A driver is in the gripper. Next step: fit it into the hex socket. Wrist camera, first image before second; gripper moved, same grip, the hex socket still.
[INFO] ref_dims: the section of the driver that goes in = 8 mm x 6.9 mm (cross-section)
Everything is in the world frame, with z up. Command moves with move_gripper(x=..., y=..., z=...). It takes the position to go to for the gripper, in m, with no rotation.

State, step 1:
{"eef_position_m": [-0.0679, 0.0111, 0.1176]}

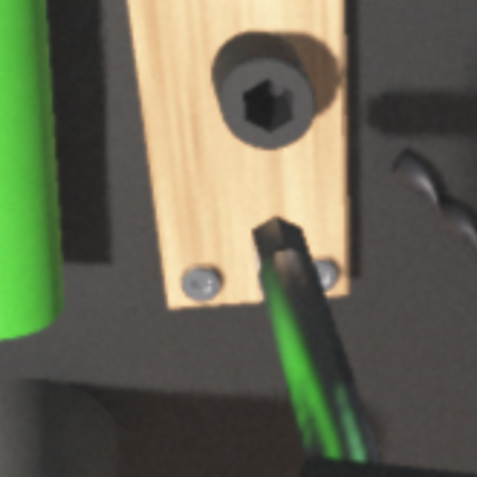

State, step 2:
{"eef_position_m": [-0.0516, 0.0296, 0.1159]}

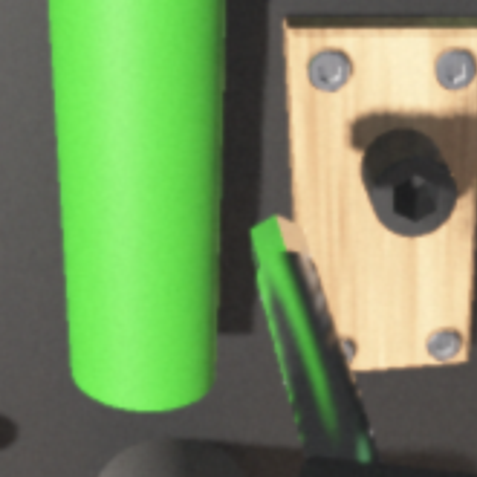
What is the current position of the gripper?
[-0.0516, 0.0296, 0.1159]

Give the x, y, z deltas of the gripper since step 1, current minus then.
[0.0163, 0.0185, -0.0017]
